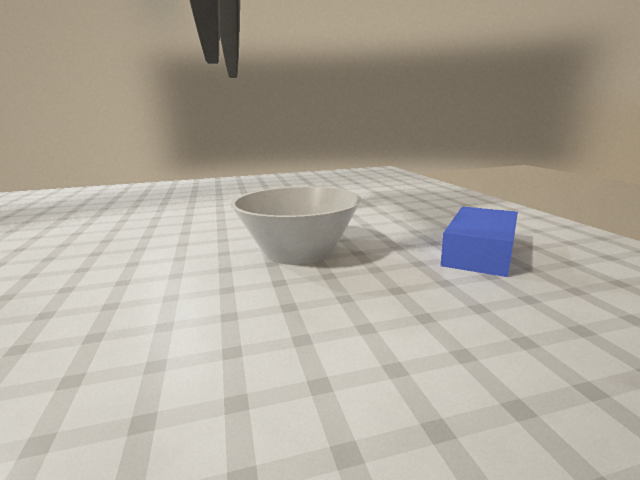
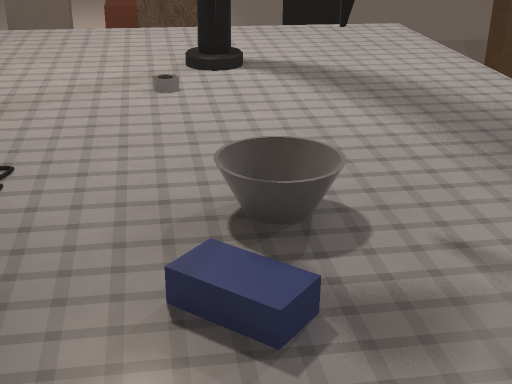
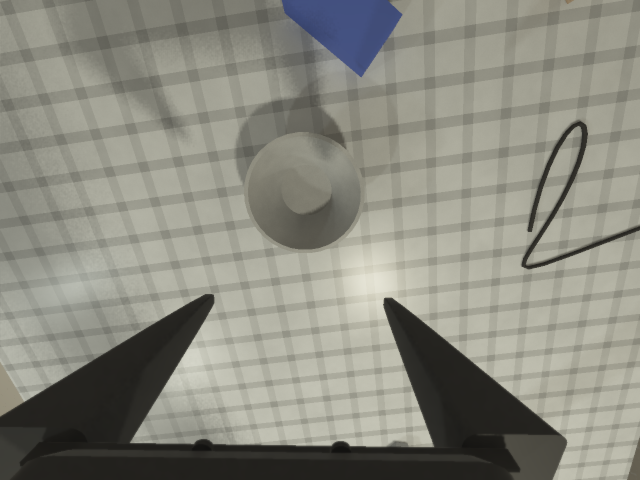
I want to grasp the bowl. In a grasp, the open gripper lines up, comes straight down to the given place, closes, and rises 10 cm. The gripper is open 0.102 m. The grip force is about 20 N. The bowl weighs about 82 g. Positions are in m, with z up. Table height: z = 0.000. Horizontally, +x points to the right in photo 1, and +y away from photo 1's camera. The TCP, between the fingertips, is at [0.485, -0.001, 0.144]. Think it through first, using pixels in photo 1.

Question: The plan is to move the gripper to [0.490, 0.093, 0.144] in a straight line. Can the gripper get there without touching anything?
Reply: Path of the gripper's tip: [224, 72] to [253, 81]
Height above the table: 0.144 m to 0.144 m
Nothing is in the way.
Answer: Yes.
